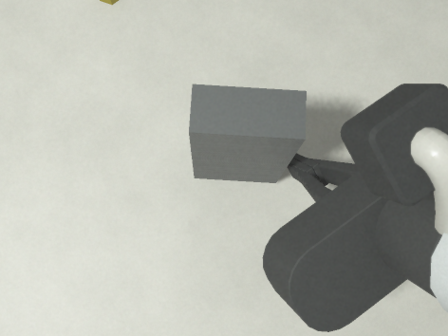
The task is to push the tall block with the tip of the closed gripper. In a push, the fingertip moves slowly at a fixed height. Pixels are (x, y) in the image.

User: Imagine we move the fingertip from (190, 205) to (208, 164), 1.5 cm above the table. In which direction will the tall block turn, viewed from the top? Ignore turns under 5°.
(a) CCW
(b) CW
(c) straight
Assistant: b
